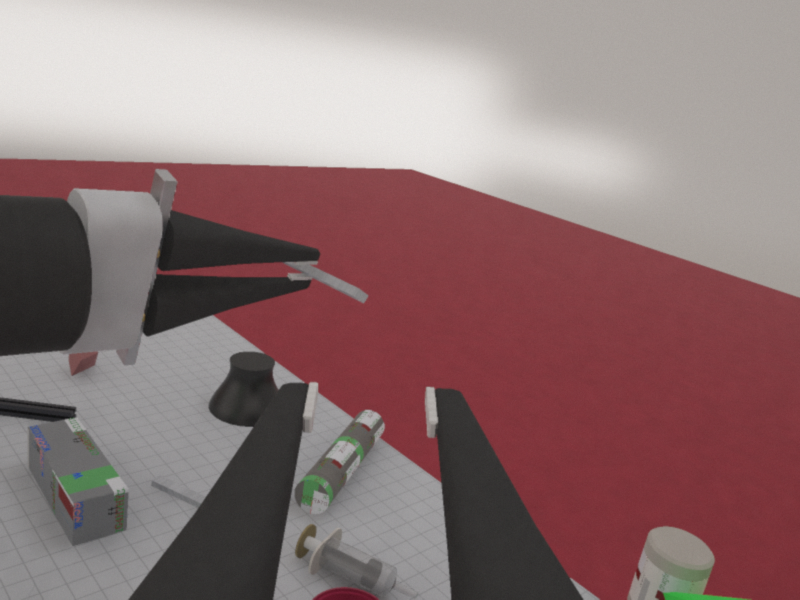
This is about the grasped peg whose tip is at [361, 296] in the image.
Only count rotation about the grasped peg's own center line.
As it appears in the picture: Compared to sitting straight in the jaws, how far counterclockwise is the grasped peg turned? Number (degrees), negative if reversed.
-30
